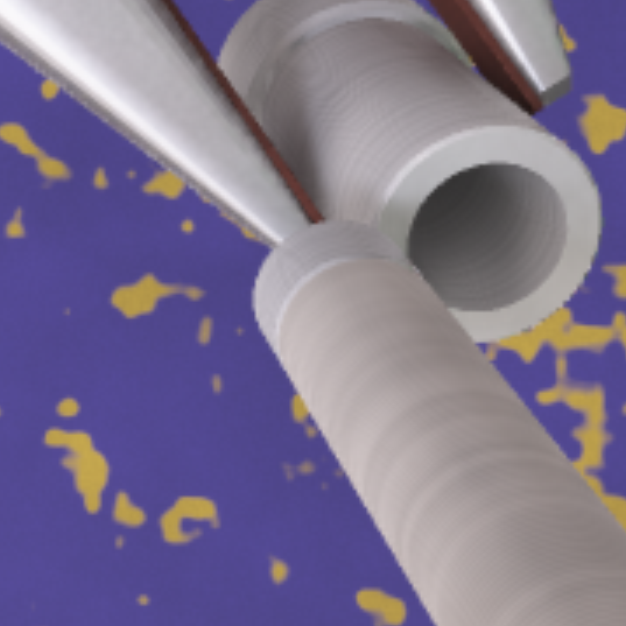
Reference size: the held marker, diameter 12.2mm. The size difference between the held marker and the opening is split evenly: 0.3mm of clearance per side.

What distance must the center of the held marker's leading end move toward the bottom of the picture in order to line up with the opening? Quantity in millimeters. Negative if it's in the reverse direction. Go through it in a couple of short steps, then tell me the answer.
Leading end at [329, 288], opening at [487, 238]
Gap along the axis ≈ 3.7 mm
Pushed straight in, it lands at [314, 270]
Its miss has a component of 29.9 px toward the bottom of the picture
Scale that way ≈ 11.72 px/mm
Offset = 29.9 / 11.72 = 2.6 mm
Final answer: -2.6
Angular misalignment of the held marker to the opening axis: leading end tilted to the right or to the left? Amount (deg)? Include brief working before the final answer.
Leading end at [329, 288]
30 mm back along its center line: [451, 465]
If it were straight, that would be at [473, 469]
The difference has a component of 22.3 px to the left
At about 15.09 px/mm, that's 22.3 / 15.09 = 1.5 mm
Its tail end leans asin(1.5 / 30) = 3° that way, so its leading end points to the right
Final answer: right, 3°
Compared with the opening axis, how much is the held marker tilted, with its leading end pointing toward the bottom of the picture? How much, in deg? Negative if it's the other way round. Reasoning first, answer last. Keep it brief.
Leading end at [329, 288]
30 mm back along its center line: [451, 465]
If it were straight, that would be at [473, 469]
The difference has a component of 4.1 px toward the top of the picture
At about 13.77 px/mm, that's 4.1 / 13.77 = 0.3 mm
Its tail end leans asin(0.3 / 30) = 1° that way, so its leading end points toward the bottom of the picture
Final answer: +1
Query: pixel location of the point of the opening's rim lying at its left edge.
[407, 239]
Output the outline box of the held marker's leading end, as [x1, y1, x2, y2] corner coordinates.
[263, 228, 394, 347]
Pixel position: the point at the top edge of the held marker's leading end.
[335, 227]
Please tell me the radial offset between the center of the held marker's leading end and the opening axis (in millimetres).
13.9 mm
